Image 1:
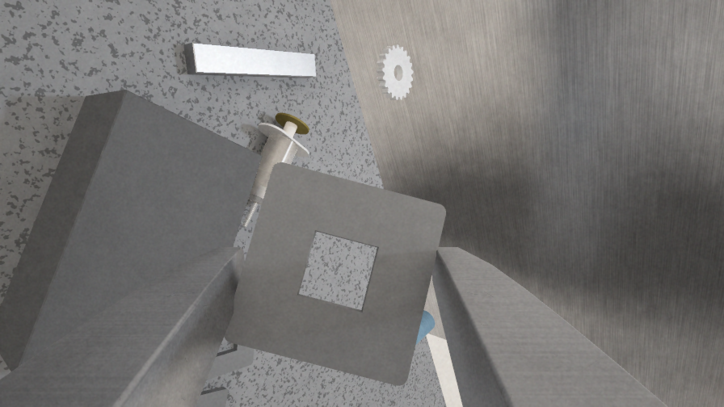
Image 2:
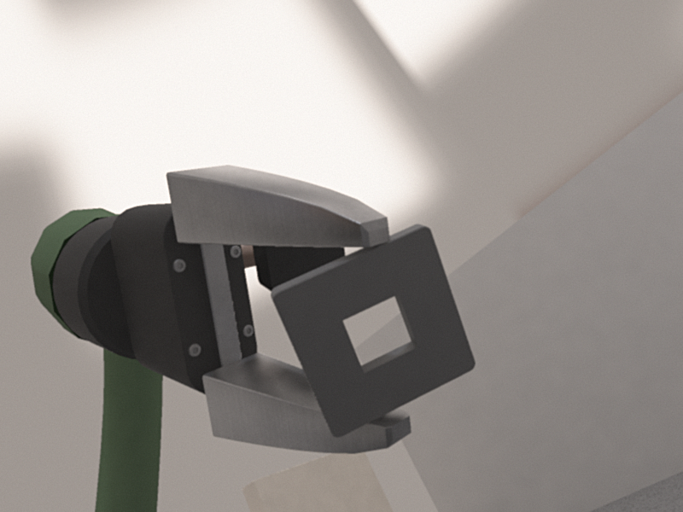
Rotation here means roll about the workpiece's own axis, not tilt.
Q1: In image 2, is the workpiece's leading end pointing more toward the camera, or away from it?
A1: toward
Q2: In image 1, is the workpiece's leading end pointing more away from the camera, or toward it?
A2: away
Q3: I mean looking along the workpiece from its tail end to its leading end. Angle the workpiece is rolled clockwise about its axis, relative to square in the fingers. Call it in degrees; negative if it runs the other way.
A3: 15
